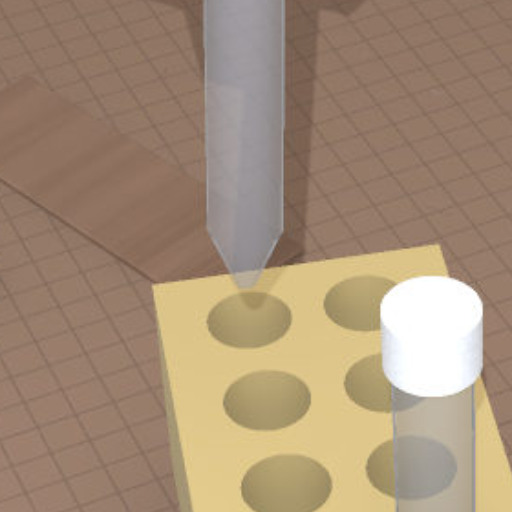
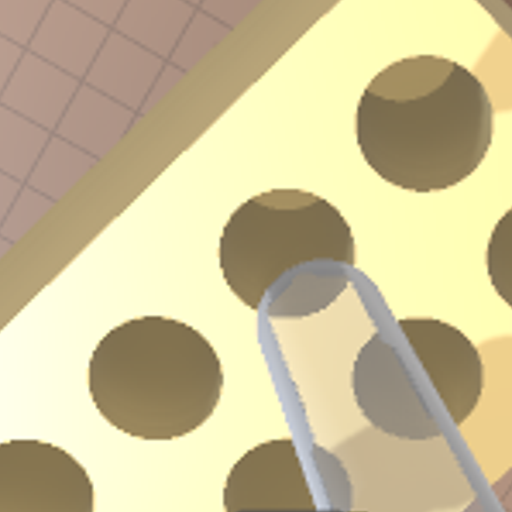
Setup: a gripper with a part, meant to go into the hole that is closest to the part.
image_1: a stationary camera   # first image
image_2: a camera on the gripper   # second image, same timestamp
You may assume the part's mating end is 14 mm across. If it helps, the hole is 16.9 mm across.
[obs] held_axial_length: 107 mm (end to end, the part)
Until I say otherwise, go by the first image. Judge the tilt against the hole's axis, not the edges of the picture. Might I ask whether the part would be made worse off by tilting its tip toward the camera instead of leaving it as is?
Yes
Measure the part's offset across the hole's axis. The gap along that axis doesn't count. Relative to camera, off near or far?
Far
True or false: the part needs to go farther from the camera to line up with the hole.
False
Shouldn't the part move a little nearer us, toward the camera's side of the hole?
Yes
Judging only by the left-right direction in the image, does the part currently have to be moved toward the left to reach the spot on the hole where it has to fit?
No
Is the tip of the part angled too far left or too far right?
Too far left
